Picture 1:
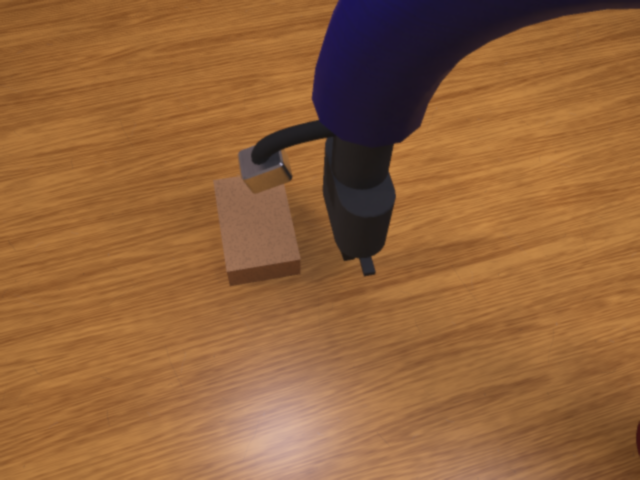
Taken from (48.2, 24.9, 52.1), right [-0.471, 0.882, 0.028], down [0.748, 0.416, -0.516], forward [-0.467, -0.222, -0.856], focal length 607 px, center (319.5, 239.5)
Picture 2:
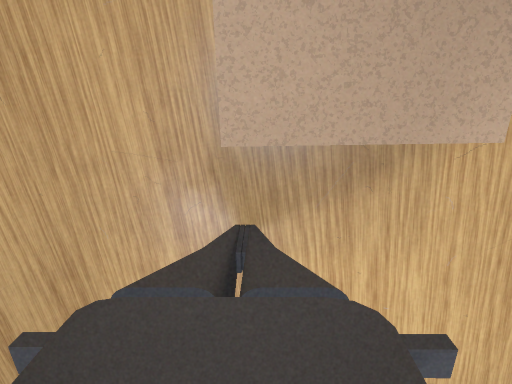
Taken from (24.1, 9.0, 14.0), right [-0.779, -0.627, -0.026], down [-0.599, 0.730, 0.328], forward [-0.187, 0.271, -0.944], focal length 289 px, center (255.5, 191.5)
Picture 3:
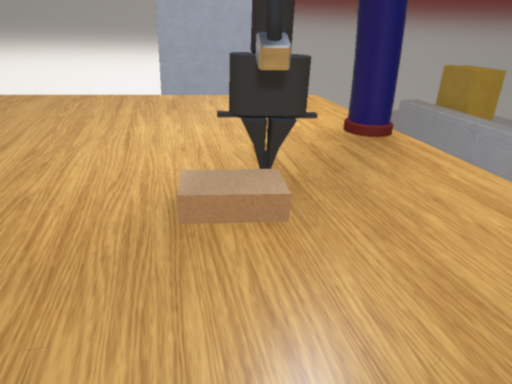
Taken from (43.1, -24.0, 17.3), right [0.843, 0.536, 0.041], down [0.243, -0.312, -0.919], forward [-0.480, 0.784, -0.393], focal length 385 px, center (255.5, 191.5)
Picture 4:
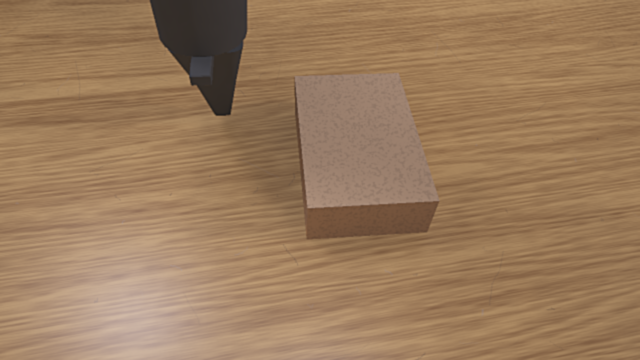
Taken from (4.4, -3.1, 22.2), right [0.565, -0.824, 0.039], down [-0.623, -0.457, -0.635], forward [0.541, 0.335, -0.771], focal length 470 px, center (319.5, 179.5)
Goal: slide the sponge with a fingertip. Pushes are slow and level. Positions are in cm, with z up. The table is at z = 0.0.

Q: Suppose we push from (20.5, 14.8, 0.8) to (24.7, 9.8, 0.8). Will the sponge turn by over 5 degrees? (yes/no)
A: yes
